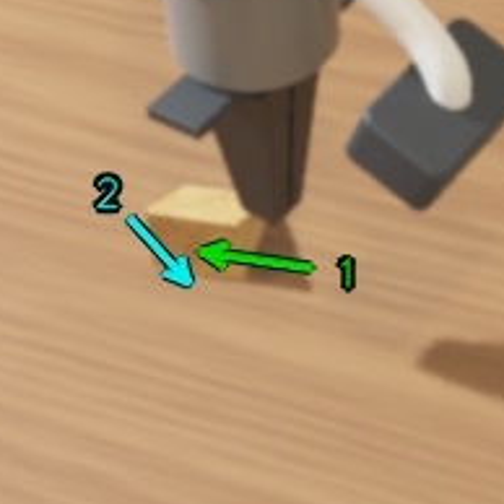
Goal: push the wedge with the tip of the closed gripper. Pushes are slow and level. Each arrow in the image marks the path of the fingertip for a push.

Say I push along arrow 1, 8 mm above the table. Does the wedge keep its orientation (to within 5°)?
No.

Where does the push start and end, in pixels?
From (309, 267) to (203, 252)
